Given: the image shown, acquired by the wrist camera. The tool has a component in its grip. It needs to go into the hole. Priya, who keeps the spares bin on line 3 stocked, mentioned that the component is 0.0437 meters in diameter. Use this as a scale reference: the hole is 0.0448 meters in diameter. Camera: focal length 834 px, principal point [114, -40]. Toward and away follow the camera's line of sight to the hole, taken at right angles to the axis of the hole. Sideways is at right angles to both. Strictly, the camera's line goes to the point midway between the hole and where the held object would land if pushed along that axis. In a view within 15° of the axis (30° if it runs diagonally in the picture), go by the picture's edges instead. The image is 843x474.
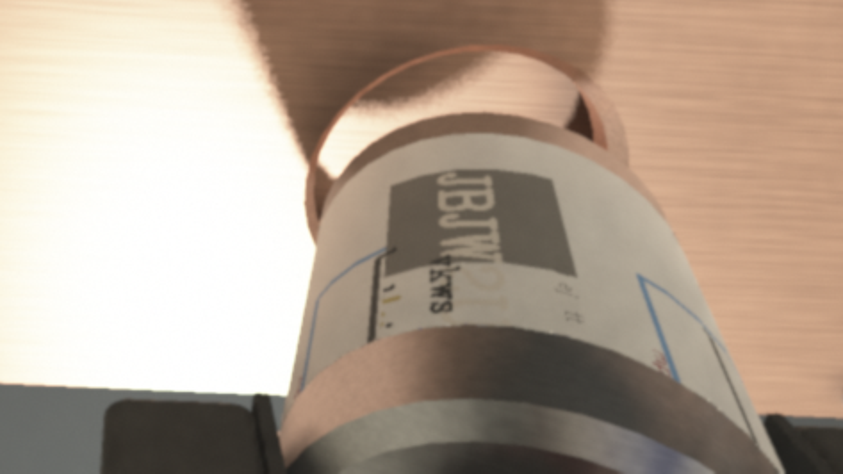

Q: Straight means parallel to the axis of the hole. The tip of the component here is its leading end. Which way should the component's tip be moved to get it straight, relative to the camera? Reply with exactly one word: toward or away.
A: toward
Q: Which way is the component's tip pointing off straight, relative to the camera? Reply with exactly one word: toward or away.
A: away
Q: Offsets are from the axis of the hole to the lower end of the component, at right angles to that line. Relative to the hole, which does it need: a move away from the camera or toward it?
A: away
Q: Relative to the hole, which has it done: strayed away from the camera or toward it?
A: toward
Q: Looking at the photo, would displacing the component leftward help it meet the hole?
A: No
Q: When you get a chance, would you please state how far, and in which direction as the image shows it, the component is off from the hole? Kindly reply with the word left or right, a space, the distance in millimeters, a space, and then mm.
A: left 2 mm
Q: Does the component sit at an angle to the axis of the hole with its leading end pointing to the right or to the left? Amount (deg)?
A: Right, 15°
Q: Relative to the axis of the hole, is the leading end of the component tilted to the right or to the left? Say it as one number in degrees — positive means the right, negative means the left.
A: +15
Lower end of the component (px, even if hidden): [486, 251]
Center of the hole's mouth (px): [464, 188]
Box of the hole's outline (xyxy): [316, 57, 614, 303]
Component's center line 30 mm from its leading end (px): [505, 428]
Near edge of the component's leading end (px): [419, 127]
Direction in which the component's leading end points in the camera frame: [0.33, -0.30, 0.89]
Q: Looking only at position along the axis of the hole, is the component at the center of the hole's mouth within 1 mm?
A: No
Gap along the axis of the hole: 14 mm
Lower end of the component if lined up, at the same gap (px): [506, 254]
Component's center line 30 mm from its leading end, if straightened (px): [609, 453]
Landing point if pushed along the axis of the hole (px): [446, 185]
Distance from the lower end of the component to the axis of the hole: 3 mm
